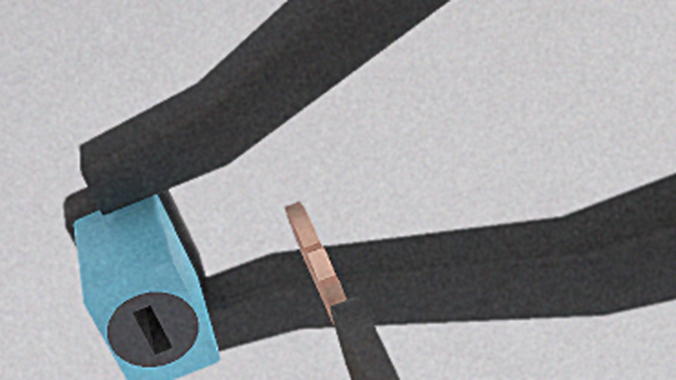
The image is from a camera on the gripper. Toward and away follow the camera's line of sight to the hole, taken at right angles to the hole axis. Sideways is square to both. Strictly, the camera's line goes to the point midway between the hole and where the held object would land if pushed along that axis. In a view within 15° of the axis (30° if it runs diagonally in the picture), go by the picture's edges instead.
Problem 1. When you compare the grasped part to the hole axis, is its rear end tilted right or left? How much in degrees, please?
right, 3 degrees
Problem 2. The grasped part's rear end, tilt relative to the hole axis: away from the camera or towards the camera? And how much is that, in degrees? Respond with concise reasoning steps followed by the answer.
If it were straight, the grasped part would be seen about 32° from end-on
It's seen about 52° from end-on
Its rear end leans 52 - 32 = 20° away from the camera, so its tip points towards the camera
Answer: away, 20 degrees
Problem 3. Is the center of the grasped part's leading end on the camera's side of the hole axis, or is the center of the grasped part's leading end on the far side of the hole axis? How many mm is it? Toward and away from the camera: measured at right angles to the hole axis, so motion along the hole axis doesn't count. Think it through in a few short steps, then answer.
Tip at [293, 209], hole at [152, 330]
Gap along the axis ≈ 0.9 mm
Pushed straight in, it lands at [291, 206]
Its miss has a component of 77.3 px towards the camera
Scale that way ≈ 5.53 px/mm
Offset = 77.3 / 5.53 = 14.0 mm
Answer: camera's side, 14.0 mm
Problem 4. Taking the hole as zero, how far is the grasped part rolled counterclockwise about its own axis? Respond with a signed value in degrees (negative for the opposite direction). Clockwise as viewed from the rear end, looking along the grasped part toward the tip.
-3
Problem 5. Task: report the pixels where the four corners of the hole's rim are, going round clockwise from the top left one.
[132, 312], [150, 305], [172, 347], [155, 354]
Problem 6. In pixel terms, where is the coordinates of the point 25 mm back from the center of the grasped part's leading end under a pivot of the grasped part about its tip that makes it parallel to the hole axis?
[337, 305]
